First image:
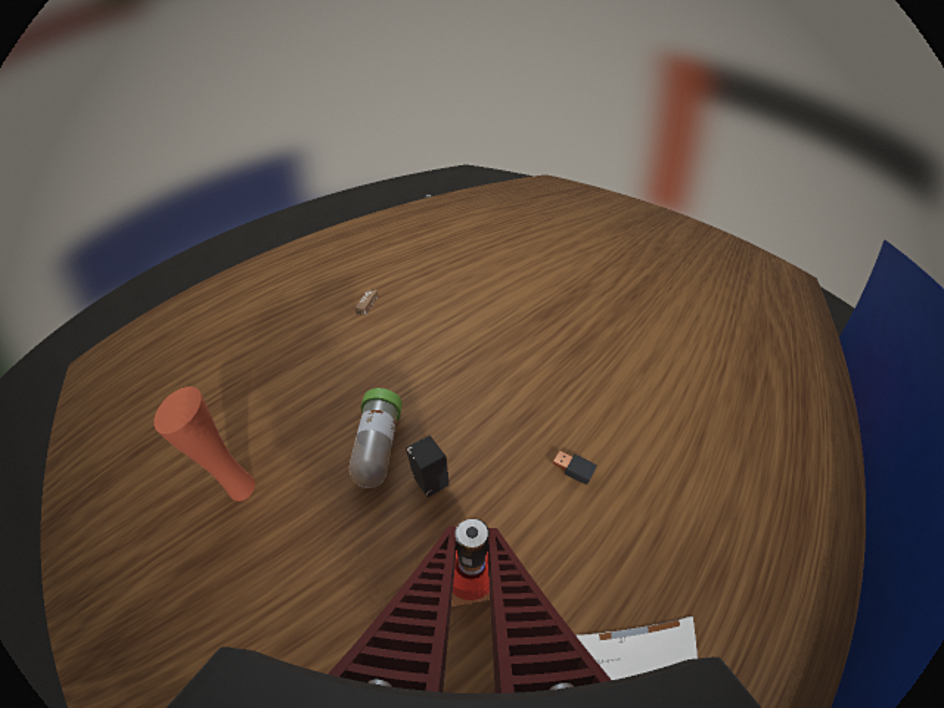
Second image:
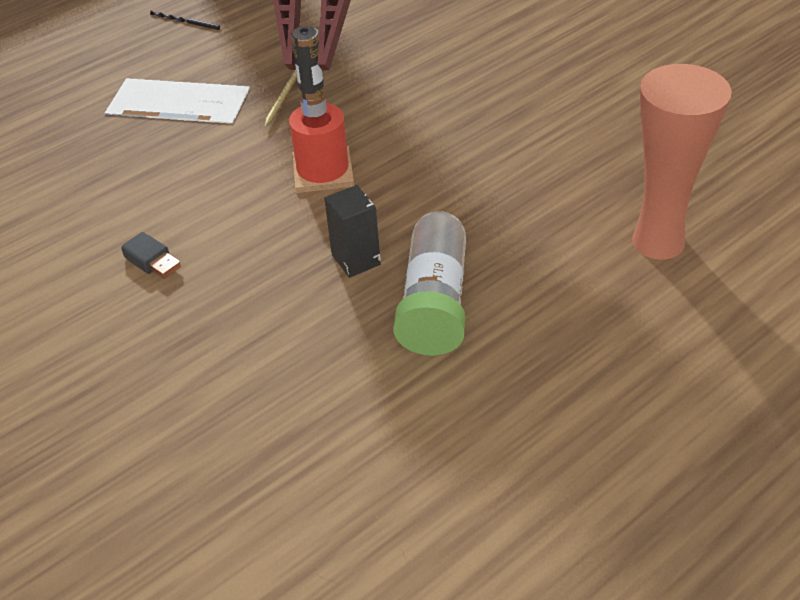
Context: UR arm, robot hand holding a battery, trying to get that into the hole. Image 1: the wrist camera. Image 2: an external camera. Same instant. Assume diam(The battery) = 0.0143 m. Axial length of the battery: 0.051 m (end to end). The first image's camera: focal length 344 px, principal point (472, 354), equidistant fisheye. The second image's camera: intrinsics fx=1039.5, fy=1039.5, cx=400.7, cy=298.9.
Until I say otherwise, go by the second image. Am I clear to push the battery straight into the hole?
Yes. It's lined up and straight, so slide it straight in.
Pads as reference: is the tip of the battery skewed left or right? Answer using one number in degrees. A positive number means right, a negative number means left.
-0.6
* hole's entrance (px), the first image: (470, 565)
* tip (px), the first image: (471, 562)
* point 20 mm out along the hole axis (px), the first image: (470, 555)
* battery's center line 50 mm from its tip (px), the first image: (472, 532)
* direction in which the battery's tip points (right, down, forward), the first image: [0.00, 0.76, 0.65]
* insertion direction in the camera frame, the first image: [0.00, 0.76, 0.65]
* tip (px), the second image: (314, 110)
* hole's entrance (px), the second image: (316, 118)
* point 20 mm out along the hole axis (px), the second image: (312, 88)
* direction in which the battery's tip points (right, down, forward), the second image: [0.05, 0.70, 0.72]
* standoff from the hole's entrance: 5.6 mm
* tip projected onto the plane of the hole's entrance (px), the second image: (315, 118)
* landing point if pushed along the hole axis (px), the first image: (471, 565)
